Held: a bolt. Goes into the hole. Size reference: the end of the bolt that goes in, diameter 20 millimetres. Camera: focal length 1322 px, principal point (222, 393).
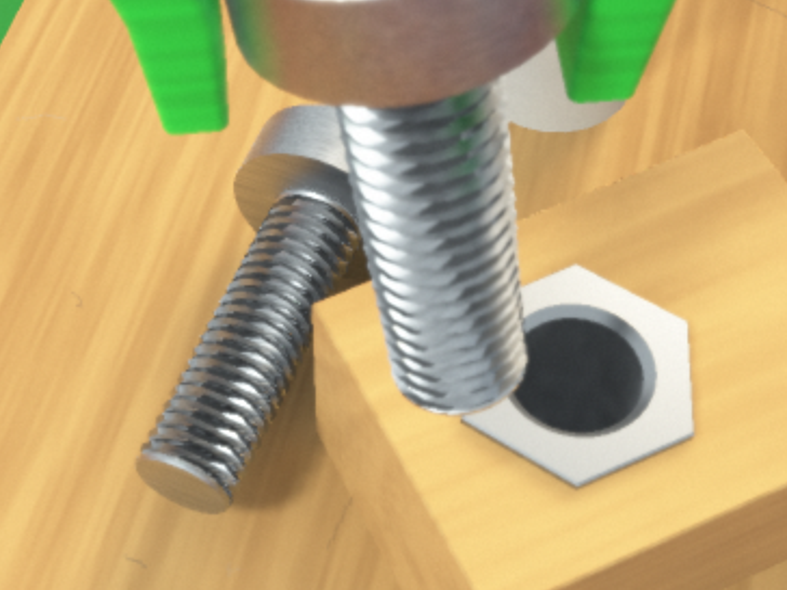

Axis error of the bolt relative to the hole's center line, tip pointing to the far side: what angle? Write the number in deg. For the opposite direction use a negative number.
-7
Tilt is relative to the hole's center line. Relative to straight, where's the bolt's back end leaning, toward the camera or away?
It's leaning away from the camera.
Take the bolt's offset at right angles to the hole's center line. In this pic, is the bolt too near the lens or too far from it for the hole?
Too near
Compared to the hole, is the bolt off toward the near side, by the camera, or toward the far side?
Toward the near side, 15.6 mm.
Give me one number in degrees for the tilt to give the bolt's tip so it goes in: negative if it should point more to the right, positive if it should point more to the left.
+11°
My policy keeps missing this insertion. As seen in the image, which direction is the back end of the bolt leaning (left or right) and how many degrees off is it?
Left, 11 degrees
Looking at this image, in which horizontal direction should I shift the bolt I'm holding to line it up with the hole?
To the right.
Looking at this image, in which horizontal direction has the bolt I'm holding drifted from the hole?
To the left.
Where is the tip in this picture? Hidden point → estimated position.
(458, 365)
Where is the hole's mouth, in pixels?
(577, 368)
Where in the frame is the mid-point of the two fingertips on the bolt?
(392, 72)
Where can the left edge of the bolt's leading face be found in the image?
(398, 358)
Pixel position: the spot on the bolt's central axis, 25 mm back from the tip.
(441, 245)
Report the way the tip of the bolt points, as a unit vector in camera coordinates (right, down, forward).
[0.23, 0.61, 0.76]
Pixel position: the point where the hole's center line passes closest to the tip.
(597, 302)
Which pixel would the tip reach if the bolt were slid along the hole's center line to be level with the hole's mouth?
(449, 426)
